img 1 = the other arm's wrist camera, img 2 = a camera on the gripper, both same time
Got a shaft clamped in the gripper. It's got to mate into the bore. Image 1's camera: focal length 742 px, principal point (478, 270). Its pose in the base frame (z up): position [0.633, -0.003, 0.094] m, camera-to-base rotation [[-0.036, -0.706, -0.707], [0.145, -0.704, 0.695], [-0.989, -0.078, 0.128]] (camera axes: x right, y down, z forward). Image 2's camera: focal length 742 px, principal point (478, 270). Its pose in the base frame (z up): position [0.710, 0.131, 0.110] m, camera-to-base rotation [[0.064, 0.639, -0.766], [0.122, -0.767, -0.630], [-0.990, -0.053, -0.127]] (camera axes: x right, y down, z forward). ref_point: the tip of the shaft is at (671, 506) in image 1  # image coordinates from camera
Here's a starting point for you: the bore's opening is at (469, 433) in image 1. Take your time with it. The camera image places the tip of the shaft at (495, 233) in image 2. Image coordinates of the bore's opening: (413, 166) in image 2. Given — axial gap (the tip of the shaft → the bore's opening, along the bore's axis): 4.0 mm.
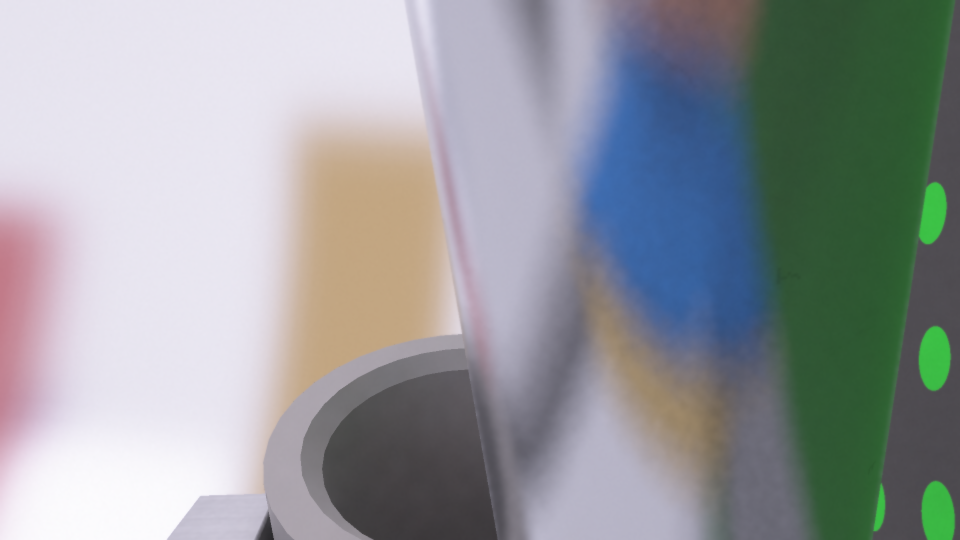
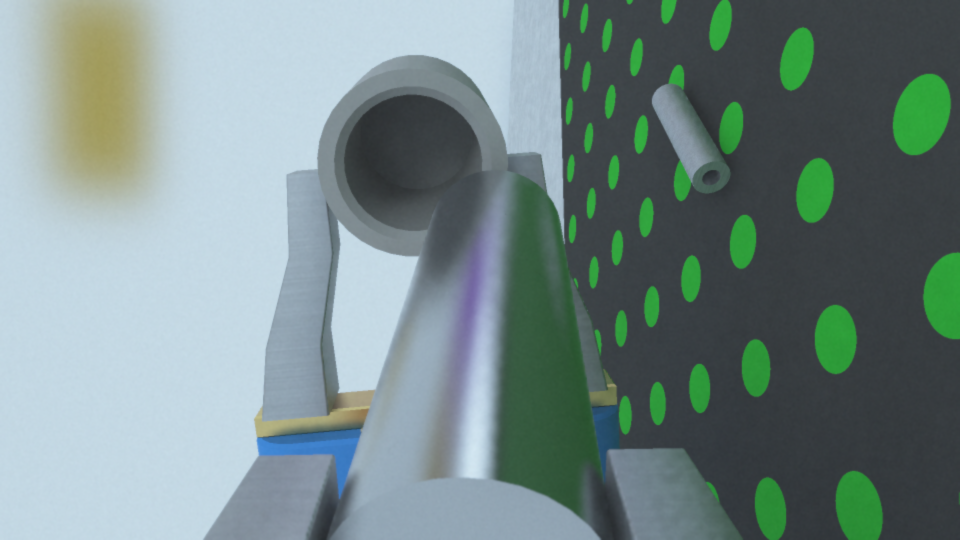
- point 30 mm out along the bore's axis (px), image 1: (458, 165)
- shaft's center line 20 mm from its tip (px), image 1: (666, 308)
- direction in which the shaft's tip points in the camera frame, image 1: [0.14, 0.88, 0.46]
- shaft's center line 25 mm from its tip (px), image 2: (492, 276)
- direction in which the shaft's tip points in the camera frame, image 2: [0.05, -0.39, 0.92]
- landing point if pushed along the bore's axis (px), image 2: (494, 228)

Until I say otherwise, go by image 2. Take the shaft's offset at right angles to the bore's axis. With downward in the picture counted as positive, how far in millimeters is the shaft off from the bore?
+15.1 mm

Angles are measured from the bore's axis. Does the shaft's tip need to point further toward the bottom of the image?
Yes
